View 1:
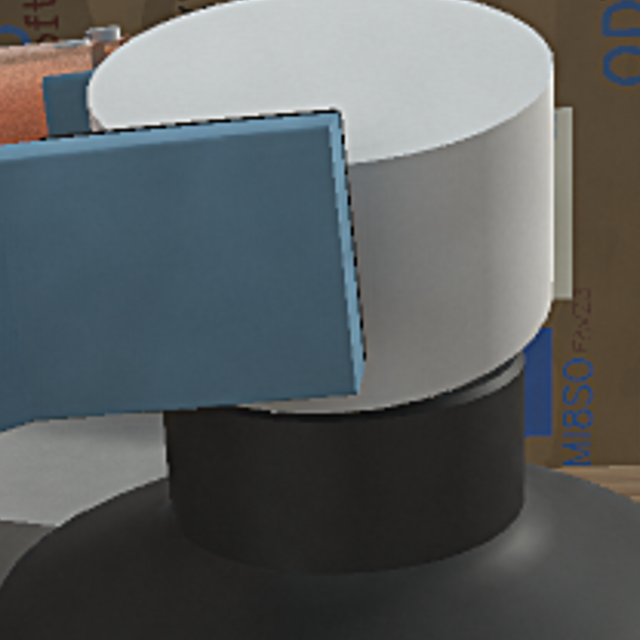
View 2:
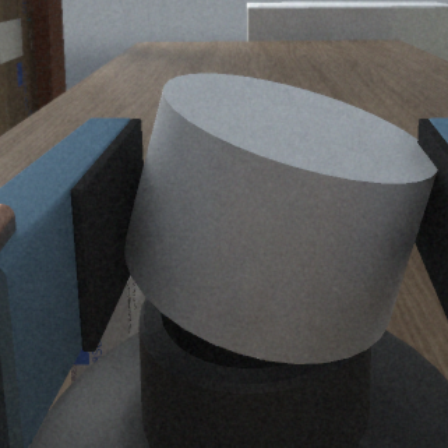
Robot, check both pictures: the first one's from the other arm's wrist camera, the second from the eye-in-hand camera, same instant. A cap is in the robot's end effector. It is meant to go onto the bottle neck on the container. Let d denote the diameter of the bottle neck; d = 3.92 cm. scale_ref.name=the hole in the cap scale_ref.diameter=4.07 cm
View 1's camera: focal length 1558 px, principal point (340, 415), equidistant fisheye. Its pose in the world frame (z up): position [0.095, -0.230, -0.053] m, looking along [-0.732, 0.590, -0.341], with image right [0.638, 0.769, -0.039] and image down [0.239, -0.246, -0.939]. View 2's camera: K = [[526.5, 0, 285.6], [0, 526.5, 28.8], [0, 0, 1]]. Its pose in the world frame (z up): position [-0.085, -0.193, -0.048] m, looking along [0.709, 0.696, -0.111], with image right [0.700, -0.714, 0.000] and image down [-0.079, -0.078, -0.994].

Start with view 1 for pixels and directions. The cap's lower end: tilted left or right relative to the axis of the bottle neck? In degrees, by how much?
right, 2 degrees
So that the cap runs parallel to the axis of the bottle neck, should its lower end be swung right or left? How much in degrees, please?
left, 2 degrees
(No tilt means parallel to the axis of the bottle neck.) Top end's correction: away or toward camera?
away
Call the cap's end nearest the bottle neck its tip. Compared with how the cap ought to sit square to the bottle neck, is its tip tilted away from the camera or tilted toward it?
Away from the camera
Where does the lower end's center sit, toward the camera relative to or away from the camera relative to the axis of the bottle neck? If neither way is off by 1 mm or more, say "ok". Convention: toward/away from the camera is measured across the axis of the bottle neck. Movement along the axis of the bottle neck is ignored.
ok
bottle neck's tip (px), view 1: (341, 352)
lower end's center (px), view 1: (336, 291)
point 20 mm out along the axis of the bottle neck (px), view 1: (334, 169)
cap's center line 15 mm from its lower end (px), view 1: (326, 164)
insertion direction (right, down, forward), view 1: [0.04, 0.94, 0.34]
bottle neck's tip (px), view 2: (256, 298)
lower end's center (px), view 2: (259, 261)
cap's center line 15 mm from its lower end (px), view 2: (283, 179)
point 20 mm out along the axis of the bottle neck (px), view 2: (256, 186)
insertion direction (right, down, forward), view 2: [0.00, 0.99, 0.11]
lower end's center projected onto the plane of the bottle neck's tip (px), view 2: (260, 299)
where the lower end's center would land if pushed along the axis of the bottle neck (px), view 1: (339, 353)
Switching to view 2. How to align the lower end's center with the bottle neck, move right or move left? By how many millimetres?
left, 0.6 mm
